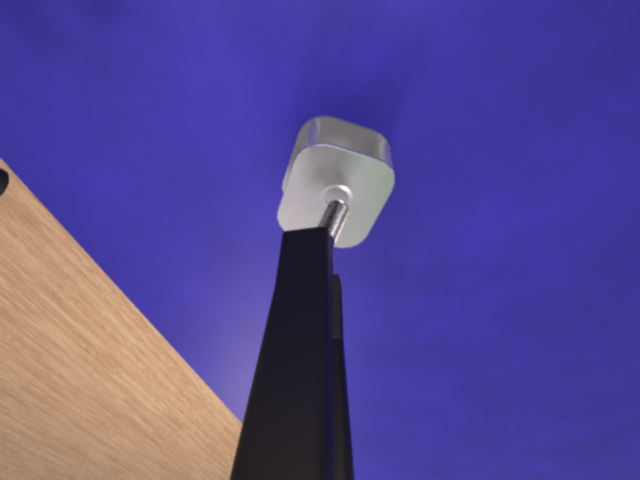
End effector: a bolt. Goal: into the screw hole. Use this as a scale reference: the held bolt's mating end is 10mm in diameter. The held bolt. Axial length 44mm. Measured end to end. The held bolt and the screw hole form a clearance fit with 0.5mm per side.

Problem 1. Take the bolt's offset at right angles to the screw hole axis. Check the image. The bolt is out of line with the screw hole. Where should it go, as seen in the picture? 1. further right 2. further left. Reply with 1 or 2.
2
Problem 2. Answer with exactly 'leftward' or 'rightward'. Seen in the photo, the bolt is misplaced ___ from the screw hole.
rightward
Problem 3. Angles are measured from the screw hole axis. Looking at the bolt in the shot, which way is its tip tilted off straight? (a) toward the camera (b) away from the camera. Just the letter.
a
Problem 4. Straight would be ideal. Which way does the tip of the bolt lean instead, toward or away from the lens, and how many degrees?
Toward the lens, 5°
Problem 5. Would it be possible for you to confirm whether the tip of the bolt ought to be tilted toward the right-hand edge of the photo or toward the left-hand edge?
It ought to be tilted toward the left-hand edge.
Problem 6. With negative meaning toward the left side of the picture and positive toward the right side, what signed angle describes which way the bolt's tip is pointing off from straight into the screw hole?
+18°
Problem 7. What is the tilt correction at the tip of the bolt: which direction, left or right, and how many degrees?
Left, 18°
